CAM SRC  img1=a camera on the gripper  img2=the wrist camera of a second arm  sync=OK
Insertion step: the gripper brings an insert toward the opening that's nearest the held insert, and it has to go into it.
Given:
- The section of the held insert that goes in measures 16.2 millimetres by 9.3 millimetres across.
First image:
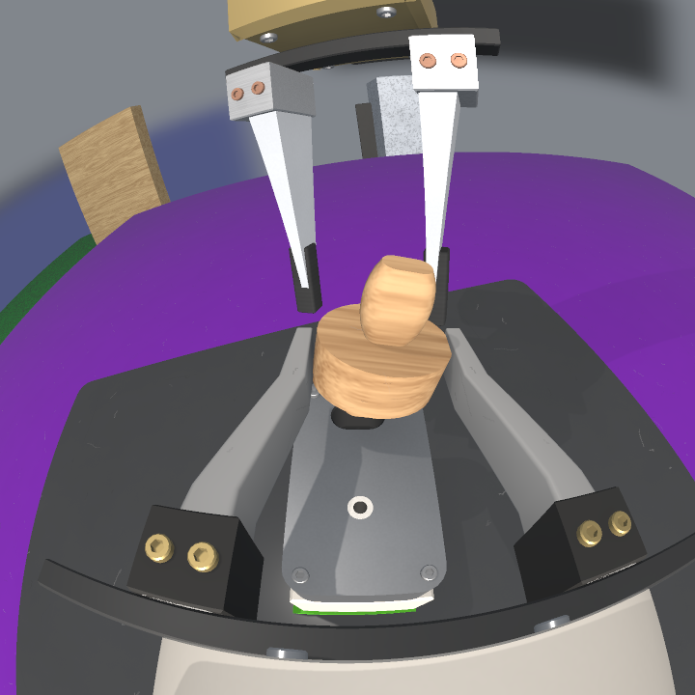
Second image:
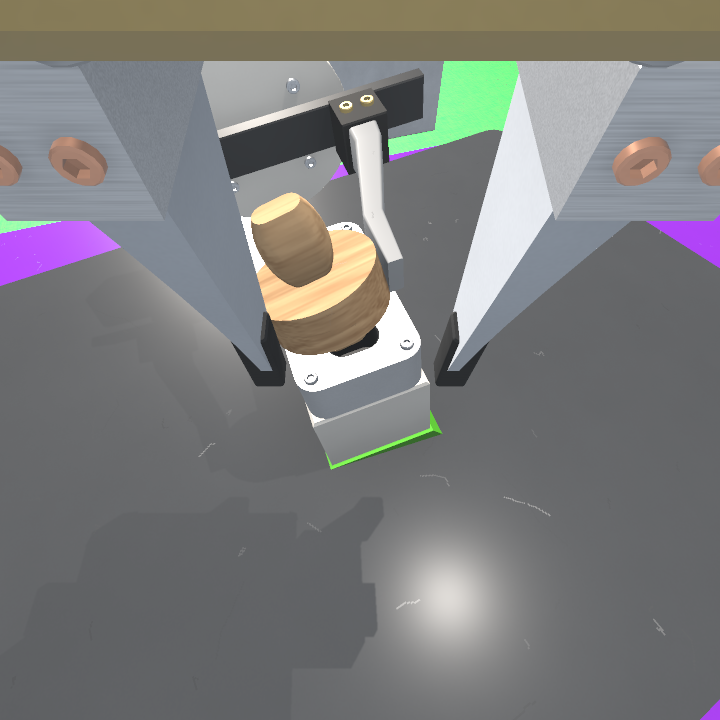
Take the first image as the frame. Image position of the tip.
(364, 407)
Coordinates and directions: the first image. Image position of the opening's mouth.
(358, 415)
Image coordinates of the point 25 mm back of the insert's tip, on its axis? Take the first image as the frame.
(380, 357)
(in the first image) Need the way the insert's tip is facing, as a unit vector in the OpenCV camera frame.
[-0.15, 0.73, 0.67]
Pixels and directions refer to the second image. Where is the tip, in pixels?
(345, 336)
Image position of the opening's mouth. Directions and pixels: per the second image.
(352, 338)
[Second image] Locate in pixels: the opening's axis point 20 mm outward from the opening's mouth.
(343, 302)
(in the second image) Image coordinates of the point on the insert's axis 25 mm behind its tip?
(320, 291)
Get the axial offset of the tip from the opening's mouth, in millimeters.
3.6
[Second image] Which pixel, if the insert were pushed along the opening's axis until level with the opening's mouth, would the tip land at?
(347, 342)
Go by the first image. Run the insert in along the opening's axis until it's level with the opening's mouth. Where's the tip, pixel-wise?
(364, 413)
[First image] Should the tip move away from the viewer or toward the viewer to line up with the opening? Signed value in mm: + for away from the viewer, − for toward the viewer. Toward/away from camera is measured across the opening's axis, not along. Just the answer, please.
-0.9
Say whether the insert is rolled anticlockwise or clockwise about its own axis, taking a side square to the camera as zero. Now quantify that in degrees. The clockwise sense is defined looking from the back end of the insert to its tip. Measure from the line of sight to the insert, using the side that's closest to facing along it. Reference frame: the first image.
16° anticlockwise
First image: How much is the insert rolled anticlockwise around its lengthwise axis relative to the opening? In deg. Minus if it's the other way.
0
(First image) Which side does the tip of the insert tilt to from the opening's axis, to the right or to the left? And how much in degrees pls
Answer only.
9° left
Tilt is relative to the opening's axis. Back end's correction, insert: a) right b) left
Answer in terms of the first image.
b
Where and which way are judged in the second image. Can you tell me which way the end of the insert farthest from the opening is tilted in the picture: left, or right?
Left
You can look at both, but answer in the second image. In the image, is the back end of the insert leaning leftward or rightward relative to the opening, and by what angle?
Leftward, 9°
